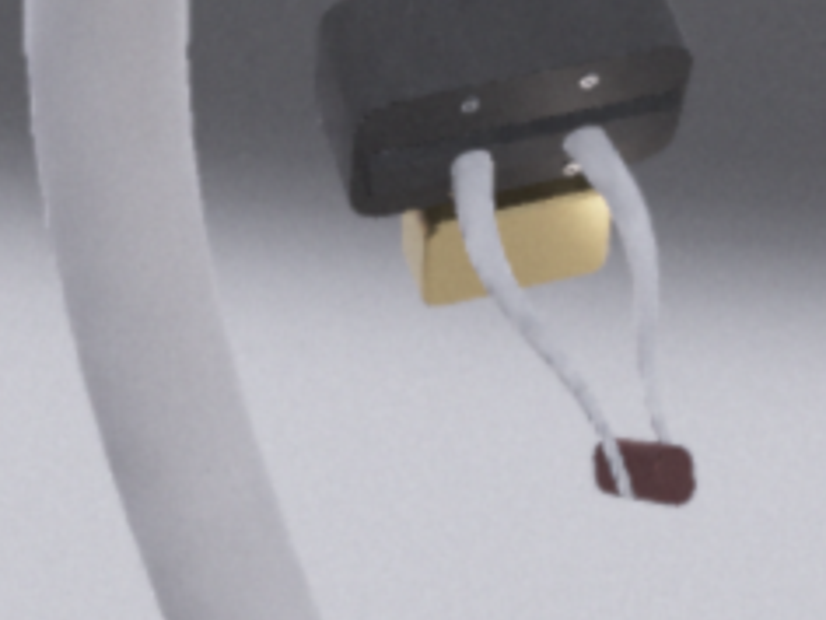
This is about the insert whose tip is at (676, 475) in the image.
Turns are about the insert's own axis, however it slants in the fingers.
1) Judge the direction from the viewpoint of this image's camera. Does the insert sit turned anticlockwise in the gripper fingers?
no
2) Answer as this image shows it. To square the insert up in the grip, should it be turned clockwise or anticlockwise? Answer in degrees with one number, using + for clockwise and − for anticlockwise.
-6.8
